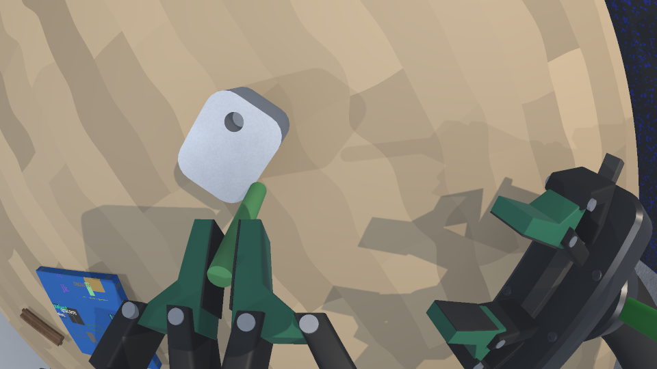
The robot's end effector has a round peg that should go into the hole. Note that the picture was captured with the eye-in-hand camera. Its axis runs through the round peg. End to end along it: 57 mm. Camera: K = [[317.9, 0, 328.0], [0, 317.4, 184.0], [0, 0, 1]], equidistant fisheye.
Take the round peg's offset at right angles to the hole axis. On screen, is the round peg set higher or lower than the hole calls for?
lower

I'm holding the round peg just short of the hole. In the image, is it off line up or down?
down

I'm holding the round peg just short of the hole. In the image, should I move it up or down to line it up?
up

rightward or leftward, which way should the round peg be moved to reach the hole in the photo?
leftward

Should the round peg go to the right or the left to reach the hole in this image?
The left

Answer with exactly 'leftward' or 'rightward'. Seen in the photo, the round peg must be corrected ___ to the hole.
leftward

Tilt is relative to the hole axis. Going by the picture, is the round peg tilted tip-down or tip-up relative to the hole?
tip-up
